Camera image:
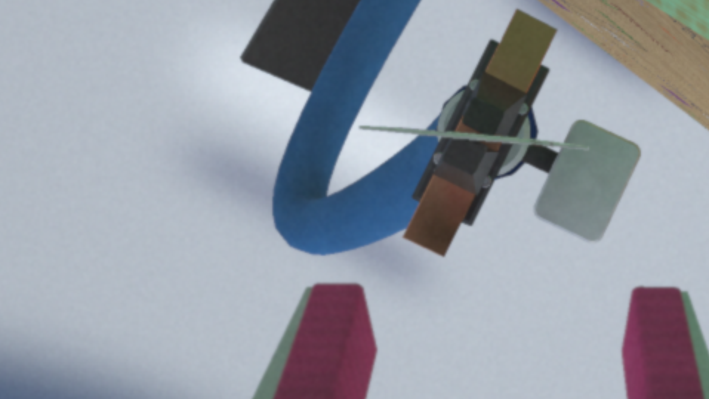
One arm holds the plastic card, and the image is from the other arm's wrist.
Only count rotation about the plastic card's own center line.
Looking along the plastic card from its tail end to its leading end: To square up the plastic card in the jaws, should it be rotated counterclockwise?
Yes
